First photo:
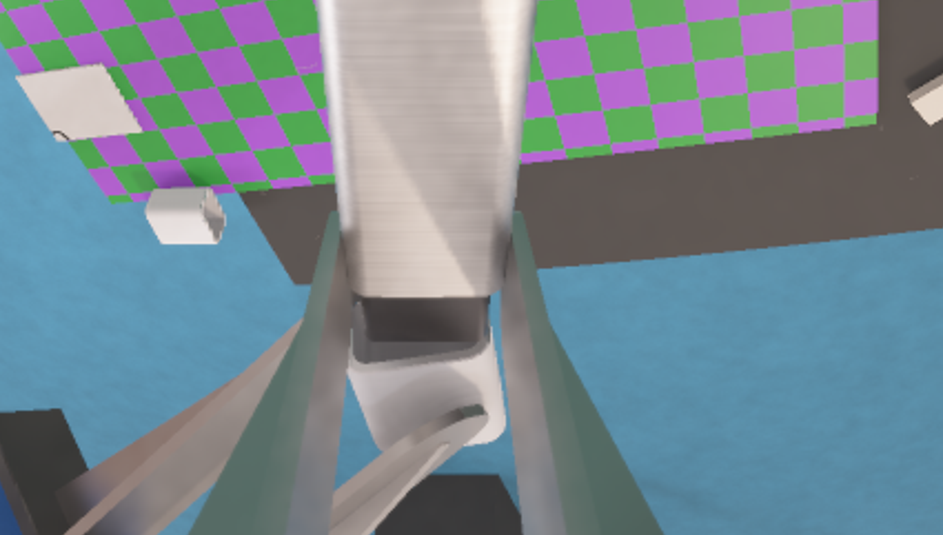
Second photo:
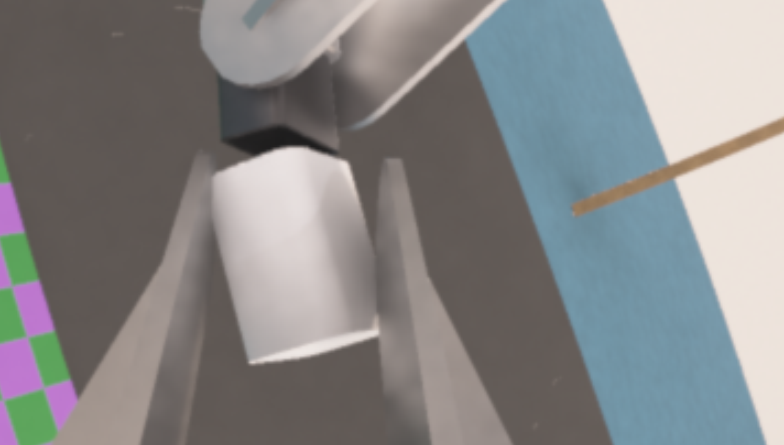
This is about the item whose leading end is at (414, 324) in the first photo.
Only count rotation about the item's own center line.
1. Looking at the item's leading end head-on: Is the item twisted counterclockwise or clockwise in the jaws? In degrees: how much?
26.0° clockwise
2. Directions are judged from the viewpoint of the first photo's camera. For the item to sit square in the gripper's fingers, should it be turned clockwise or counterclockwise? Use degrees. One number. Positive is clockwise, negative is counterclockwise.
-26.0
